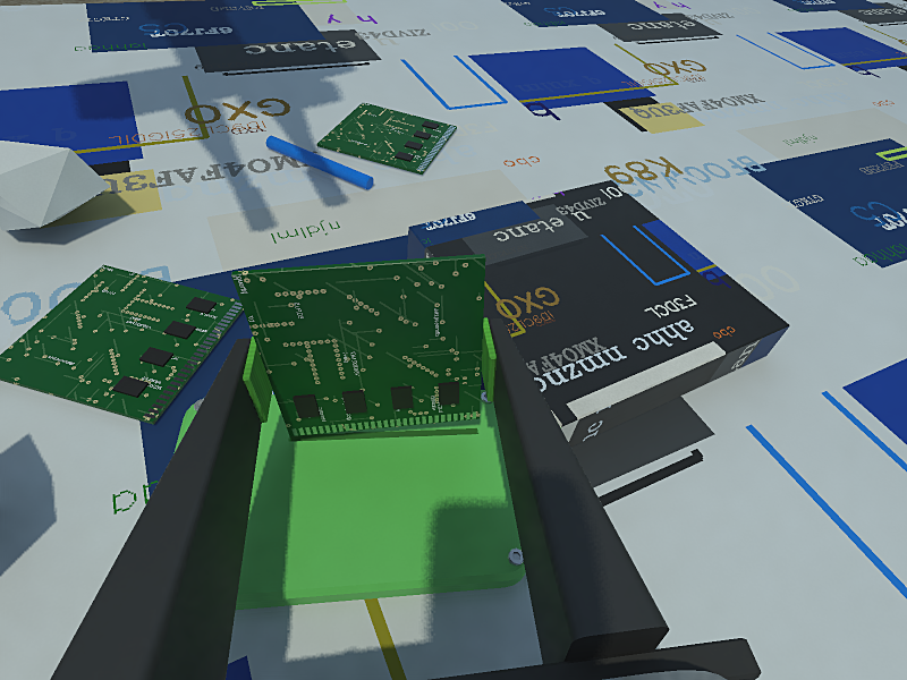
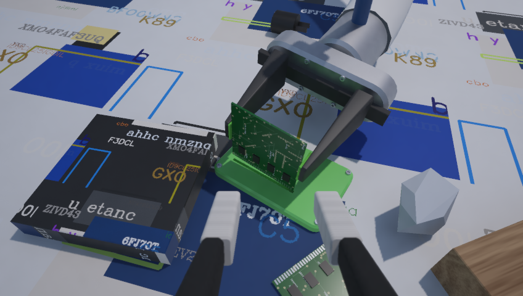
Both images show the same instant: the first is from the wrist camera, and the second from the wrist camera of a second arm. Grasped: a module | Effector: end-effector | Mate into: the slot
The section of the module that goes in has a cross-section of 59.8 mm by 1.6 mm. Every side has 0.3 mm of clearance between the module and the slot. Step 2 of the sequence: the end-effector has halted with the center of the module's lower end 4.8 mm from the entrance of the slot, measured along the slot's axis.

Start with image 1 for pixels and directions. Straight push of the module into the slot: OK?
No. Swing the module's back end 6° right and 4° towards the camera, pivoting on its leading end. Then slide it straight in.
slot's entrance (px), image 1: [386, 434]
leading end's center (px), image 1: [386, 425]
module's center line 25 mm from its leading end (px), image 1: [377, 372]
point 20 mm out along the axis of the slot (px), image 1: [386, 397]
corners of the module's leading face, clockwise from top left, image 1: [293, 432], [476, 415], [476, 419], [293, 436]
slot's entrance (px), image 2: [262, 174]
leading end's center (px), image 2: [262, 171]
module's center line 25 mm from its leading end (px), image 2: [264, 154]
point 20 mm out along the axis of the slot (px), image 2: [262, 159]
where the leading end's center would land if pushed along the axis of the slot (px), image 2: [262, 174]
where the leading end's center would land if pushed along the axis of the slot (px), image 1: [386, 434]

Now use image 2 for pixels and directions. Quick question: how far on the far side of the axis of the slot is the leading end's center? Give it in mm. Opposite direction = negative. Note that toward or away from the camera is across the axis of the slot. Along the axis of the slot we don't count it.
0.0
